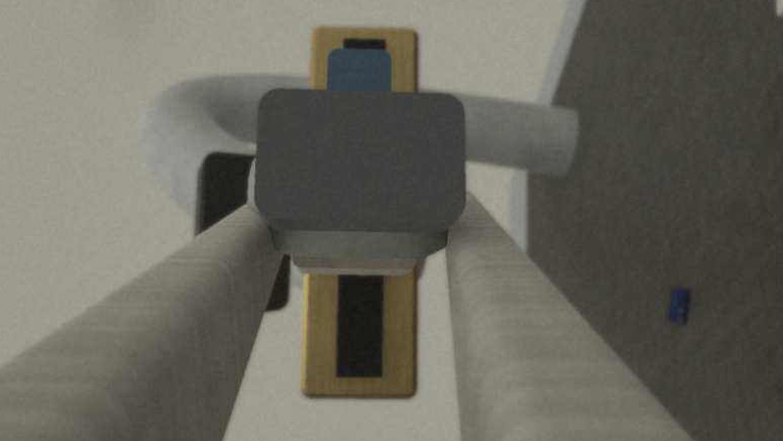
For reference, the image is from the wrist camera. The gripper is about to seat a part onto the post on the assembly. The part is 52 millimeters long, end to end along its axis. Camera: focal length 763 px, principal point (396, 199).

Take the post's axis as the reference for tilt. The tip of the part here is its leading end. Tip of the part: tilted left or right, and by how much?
Left by 2°
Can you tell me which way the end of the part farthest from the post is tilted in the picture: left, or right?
Right
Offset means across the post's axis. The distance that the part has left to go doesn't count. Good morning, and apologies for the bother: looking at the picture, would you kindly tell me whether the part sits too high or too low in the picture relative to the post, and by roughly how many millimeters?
Too low, by 29.6 mm
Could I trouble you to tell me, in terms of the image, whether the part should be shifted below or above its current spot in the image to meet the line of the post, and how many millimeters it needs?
Above, 29.6 mm
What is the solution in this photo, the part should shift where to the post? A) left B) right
B
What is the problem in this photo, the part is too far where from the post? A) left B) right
A
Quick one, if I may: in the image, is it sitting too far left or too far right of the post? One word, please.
left
